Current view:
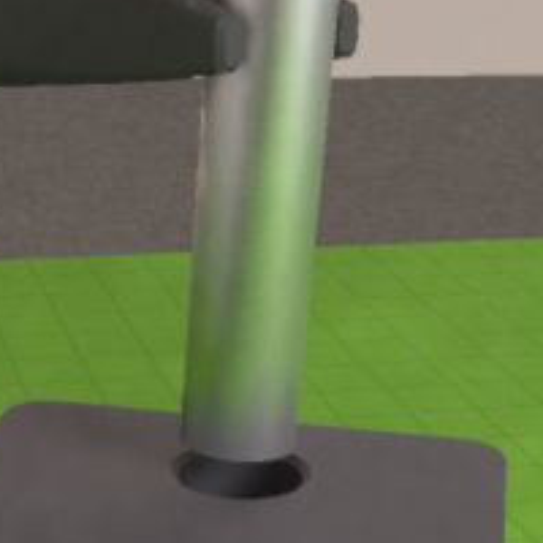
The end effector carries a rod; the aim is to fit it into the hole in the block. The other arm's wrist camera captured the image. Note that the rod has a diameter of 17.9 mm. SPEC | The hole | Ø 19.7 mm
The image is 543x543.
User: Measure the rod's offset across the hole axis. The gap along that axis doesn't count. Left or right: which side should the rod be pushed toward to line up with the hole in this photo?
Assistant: right

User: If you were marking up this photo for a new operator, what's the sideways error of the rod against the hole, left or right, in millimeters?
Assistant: Left, 1 mm

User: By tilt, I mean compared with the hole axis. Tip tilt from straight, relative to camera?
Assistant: 2° toward the camera.

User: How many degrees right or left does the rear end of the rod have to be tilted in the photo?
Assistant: 2° left.

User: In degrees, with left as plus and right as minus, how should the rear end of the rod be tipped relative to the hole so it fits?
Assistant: +2°

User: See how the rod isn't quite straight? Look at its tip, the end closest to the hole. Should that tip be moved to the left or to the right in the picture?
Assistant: Right
